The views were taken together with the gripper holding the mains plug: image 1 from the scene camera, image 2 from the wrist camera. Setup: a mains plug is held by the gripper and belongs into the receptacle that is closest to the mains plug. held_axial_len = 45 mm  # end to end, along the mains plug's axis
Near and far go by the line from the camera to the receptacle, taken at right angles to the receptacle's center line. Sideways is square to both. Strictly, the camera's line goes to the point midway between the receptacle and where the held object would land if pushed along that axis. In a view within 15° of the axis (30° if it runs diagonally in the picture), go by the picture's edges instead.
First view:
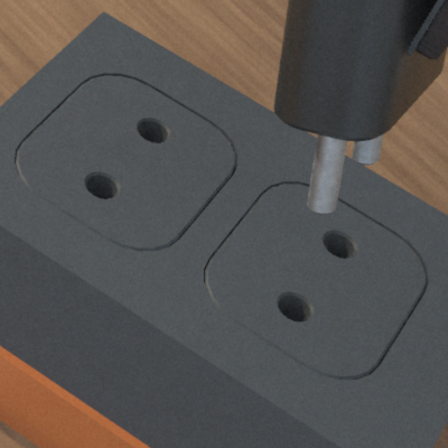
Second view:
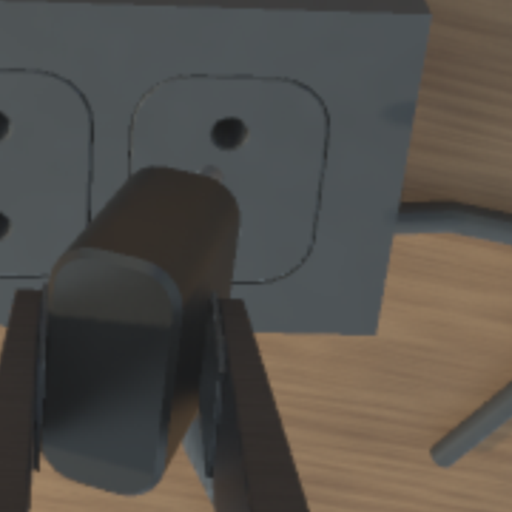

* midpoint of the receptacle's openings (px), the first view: [318, 275]
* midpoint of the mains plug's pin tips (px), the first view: [343, 184]
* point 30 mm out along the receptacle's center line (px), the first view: [401, 150]
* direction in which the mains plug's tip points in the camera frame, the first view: [0.04, 0.83, 0.56]
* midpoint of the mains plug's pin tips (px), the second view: [204, 233]
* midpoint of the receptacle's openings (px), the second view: [225, 184]
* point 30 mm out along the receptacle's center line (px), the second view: [240, 292]
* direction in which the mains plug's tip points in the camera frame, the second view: [0.33, -0.38, 0.87]
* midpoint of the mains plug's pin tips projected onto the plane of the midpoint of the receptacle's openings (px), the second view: [197, 174]
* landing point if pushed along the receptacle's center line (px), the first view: [298, 254]
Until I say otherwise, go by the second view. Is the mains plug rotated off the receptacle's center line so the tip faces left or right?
right
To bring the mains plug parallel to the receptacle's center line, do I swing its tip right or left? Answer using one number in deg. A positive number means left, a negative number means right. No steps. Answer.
18
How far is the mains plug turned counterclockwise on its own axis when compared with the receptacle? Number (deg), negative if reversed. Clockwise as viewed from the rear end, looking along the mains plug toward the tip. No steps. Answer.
-1
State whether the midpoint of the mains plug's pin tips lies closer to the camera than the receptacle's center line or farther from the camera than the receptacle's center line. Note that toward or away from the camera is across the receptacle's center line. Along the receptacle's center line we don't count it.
closer
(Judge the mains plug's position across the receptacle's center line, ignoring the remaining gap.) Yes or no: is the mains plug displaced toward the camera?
Yes
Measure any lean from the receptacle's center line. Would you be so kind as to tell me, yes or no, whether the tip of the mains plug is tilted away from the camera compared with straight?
Yes
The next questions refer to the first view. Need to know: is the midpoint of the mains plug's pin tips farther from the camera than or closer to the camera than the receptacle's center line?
farther
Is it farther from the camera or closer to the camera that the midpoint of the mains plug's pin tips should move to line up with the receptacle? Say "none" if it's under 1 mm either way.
closer
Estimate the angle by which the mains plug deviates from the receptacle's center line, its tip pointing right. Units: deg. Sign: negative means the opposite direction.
20
